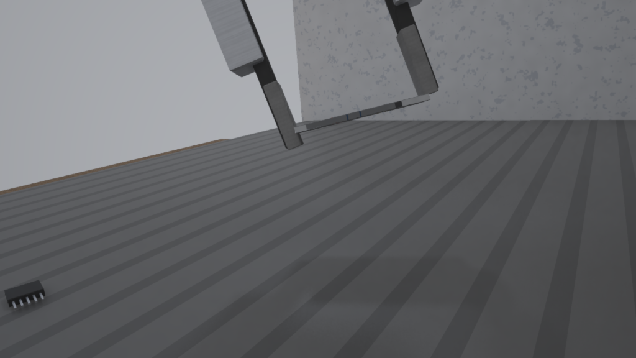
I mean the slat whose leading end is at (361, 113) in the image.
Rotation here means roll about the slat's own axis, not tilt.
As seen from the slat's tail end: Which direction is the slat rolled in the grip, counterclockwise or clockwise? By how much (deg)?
Counterclockwise, 7.7°
